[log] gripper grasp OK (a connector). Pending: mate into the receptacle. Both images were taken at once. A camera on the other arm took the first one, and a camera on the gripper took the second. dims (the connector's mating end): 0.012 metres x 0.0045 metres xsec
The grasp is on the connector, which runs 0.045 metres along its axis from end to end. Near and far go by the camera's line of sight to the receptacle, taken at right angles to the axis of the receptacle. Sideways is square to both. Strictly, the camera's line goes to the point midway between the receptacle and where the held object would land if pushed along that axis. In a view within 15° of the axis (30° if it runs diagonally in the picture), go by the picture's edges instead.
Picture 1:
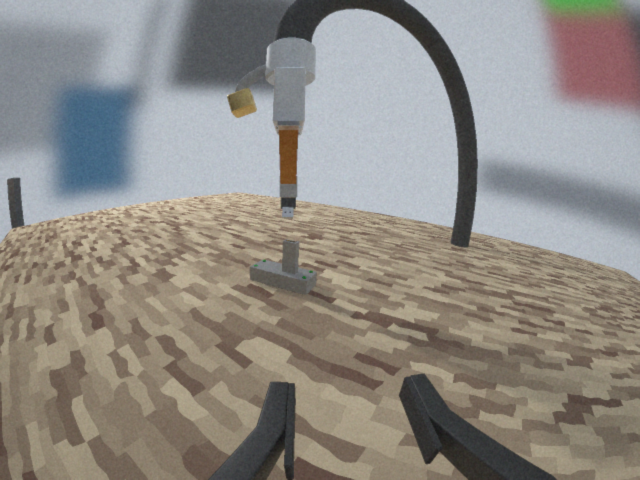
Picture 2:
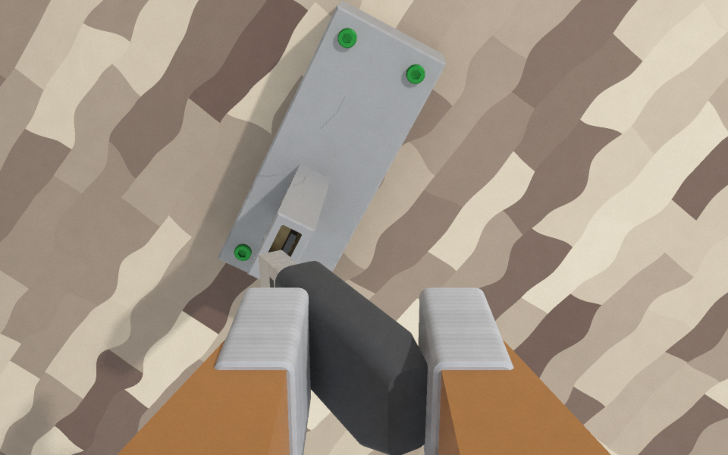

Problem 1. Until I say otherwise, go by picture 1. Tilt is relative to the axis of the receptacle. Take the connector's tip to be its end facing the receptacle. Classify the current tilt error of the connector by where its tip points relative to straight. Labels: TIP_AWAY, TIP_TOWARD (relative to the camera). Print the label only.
TIP_TOWARD
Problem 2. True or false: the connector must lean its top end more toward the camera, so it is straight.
True
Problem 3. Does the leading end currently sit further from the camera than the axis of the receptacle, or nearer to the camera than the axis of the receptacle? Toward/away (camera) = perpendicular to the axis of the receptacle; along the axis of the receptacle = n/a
further
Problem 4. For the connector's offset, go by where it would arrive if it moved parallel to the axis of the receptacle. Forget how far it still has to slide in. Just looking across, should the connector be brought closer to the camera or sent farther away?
closer
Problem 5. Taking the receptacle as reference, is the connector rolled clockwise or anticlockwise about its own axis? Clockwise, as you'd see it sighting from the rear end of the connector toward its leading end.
anticlockwise
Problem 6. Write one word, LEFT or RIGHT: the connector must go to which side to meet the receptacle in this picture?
RIGHT
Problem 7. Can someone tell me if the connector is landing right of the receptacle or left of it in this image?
It's landing left of it.
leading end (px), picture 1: (287, 218)
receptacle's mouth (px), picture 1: (291, 241)
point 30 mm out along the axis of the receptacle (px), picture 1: (292, 214)
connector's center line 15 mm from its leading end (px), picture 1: (288, 205)
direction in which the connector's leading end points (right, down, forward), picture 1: [0.01, 0.96, -0.28]
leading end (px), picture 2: (271, 282)
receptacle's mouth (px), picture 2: (280, 252)
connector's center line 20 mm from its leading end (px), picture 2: (322, 329)
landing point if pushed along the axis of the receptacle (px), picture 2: (291, 231)
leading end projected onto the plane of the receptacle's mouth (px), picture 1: (286, 240)
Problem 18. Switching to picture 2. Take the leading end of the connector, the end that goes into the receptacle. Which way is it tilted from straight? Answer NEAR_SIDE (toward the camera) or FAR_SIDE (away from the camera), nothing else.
FAR_SIDE
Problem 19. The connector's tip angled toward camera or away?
away
